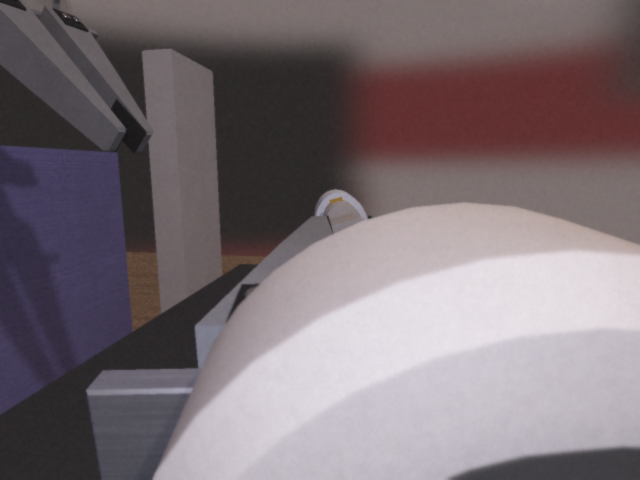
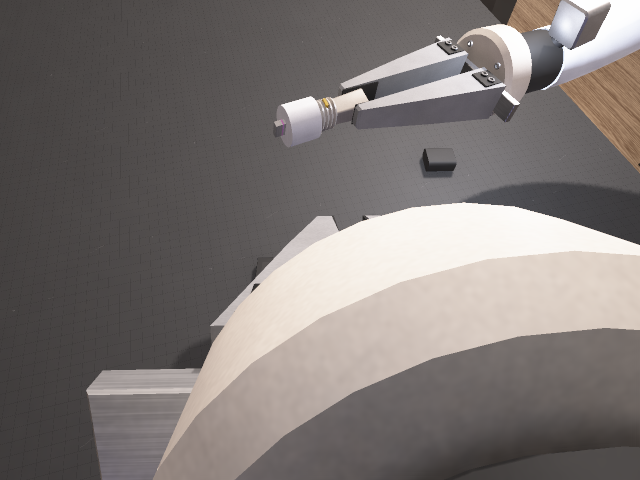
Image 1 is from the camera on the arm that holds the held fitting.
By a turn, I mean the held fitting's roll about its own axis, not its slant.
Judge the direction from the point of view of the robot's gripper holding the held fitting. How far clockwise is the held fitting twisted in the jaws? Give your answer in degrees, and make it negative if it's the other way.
-15
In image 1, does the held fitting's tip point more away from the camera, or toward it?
away
